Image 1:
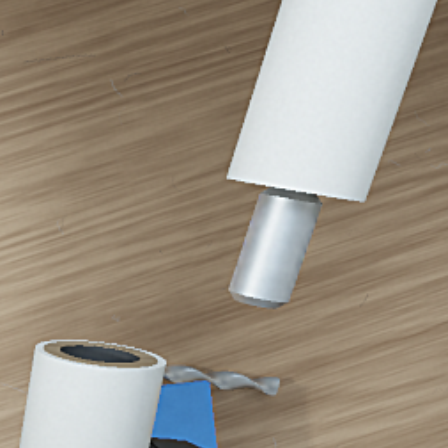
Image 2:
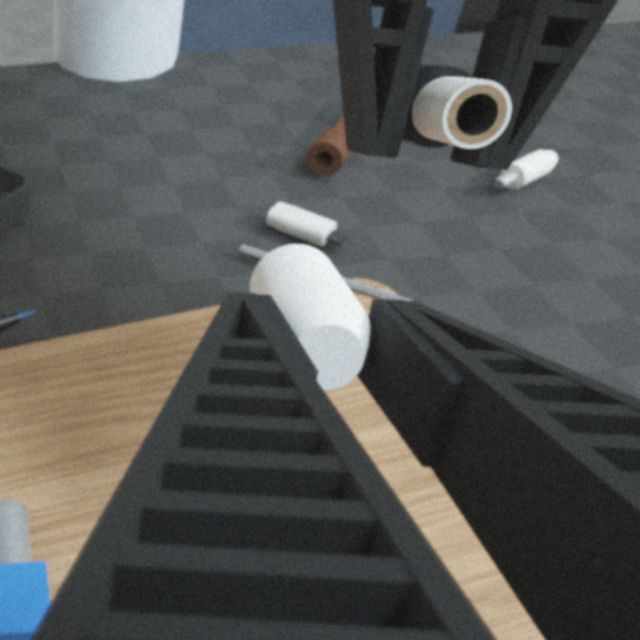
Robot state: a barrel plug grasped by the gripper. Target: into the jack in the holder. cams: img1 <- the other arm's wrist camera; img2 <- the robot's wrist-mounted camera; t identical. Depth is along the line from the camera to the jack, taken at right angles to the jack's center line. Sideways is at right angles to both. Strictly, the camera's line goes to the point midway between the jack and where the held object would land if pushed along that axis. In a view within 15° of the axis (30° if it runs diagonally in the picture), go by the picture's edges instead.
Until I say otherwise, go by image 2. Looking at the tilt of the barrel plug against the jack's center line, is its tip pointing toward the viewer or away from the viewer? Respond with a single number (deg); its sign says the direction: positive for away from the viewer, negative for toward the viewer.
+5.7
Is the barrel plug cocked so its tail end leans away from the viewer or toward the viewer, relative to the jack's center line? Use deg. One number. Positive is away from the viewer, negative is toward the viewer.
-5.7
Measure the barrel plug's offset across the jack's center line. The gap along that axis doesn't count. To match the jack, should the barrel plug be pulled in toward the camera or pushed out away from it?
Pushed out
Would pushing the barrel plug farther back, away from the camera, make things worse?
No
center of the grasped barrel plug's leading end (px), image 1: [255, 304]
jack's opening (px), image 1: [99, 354]
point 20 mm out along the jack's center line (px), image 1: [149, 78]
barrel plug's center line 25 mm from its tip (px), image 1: [346, 32]
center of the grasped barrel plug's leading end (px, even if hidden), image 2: [283, 266]
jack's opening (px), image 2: [476, 114]
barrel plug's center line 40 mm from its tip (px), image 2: [326, 355]
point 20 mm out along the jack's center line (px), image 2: [550, 128]
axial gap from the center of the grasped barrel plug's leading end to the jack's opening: 0.4 mm
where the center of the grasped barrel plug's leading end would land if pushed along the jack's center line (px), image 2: [283, 266]
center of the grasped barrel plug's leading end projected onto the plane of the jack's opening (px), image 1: [254, 307]
